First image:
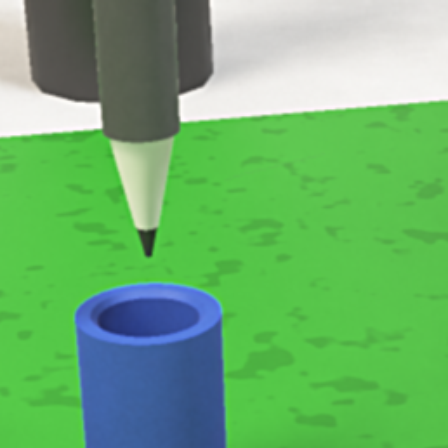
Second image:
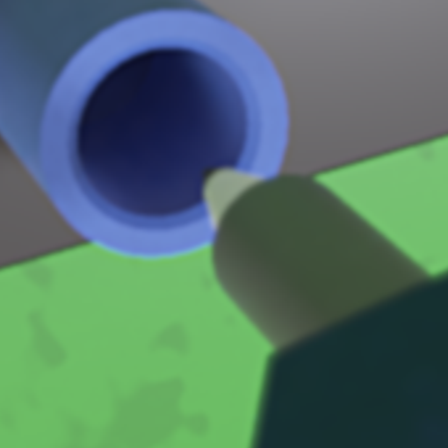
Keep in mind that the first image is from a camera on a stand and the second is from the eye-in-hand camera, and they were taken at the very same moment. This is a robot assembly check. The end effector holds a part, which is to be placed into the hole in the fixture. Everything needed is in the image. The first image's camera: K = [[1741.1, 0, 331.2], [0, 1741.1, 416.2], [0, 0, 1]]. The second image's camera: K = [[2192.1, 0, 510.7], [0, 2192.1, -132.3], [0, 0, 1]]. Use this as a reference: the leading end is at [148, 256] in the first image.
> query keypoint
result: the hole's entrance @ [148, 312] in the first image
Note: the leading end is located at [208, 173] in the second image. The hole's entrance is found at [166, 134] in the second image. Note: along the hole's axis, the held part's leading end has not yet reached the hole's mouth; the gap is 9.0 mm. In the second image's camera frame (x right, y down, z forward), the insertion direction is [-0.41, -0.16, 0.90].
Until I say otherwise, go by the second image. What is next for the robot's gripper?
It's lined up and straight, so push it straight in.
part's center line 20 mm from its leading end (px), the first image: [140, 115]
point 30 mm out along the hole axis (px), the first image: [136, 105]
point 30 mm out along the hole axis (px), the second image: [284, 250]
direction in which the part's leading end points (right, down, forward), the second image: [-0.41, -0.16, 0.90]
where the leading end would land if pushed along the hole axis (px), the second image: [176, 142]
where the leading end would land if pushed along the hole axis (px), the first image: [152, 315]
